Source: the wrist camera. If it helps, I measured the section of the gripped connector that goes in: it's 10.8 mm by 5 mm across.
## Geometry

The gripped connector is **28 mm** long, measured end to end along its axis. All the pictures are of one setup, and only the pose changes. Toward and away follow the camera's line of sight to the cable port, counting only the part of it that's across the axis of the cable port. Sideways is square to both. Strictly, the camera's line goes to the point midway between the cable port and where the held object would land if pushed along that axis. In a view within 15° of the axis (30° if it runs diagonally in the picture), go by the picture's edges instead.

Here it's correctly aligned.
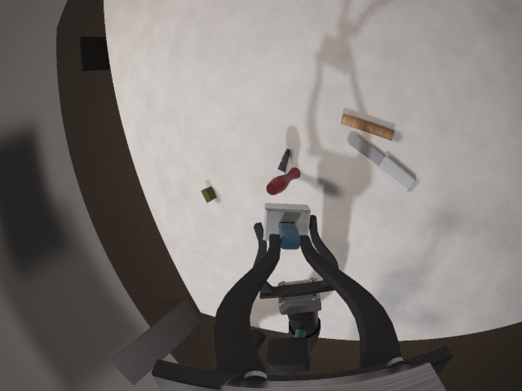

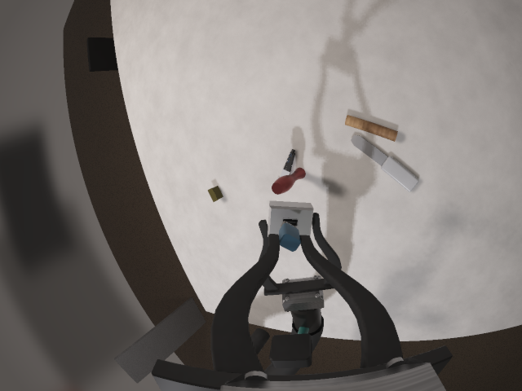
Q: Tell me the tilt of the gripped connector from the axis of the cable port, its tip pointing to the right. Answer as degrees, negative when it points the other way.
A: 2
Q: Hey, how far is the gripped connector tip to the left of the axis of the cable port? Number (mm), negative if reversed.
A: 1.7
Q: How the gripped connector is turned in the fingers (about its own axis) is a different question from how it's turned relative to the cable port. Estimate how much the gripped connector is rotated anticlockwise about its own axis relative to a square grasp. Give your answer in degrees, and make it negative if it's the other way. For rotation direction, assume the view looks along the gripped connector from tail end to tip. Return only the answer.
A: -26
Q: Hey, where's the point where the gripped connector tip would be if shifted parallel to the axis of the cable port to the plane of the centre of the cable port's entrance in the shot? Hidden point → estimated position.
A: (288, 222)
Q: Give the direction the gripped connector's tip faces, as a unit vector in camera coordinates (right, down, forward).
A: [0.09, -0.23, 0.97]
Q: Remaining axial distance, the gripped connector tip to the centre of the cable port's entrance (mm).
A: 8.0 mm

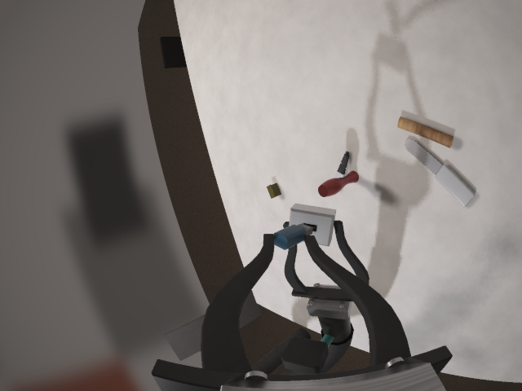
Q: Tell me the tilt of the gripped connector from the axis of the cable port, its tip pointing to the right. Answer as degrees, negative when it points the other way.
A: 21
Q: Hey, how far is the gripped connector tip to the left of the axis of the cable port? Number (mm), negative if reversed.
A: 1.4
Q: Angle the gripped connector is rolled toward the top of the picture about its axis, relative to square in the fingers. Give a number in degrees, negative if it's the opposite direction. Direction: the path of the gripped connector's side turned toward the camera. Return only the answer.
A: 2
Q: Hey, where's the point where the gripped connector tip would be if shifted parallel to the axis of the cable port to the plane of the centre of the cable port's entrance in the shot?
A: (309, 223)
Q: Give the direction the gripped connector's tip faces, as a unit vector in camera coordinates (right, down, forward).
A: [0.74, -0.18, 0.65]
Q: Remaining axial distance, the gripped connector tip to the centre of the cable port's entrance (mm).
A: 9.6 mm

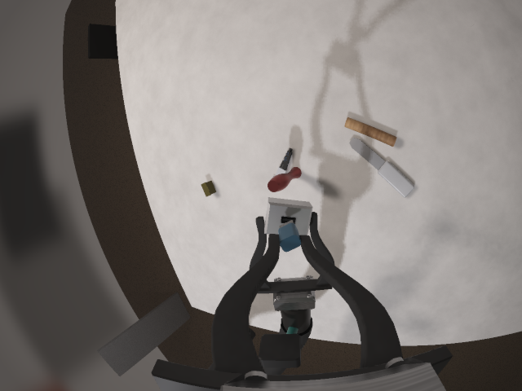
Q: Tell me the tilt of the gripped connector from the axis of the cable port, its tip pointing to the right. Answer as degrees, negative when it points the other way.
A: 1
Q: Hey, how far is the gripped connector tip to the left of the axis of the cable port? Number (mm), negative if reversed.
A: 1.9
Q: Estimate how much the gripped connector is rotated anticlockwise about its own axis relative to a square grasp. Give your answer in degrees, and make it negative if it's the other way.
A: 31
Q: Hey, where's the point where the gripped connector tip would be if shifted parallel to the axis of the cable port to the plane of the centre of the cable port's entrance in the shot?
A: (286, 222)
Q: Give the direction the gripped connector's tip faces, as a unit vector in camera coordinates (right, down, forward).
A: [0.03, -0.27, 0.96]
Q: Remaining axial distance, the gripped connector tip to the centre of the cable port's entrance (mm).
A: 6.3 mm

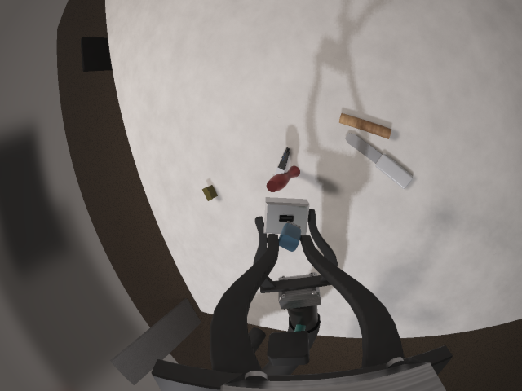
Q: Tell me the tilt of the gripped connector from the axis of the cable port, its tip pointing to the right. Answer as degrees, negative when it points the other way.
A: 11
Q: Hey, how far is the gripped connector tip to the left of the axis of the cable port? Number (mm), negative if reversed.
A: -3.2
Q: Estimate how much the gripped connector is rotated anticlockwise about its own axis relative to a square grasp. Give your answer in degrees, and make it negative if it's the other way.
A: -21
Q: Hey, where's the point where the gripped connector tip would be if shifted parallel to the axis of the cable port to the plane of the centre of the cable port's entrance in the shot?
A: (291, 221)
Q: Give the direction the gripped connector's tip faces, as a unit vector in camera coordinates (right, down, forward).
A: [0.23, -0.24, 0.94]
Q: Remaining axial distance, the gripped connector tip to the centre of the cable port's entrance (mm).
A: 10.1 mm

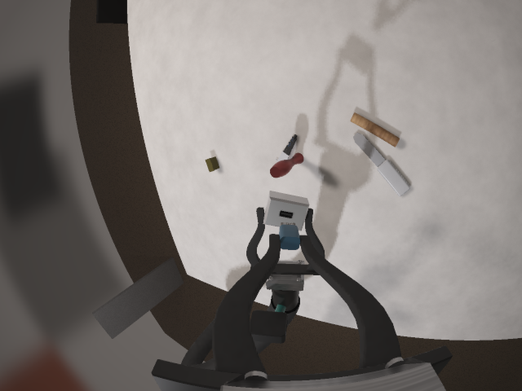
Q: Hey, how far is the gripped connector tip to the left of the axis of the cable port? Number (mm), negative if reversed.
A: -0.3
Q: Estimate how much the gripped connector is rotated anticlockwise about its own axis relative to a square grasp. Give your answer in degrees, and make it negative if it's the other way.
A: 0
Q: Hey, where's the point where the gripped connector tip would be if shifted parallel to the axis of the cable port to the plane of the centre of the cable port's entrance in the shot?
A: (286, 211)
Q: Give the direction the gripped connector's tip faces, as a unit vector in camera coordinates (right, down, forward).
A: [0.06, -0.27, 0.96]
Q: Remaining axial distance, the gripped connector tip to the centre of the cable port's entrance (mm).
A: 24.1 mm
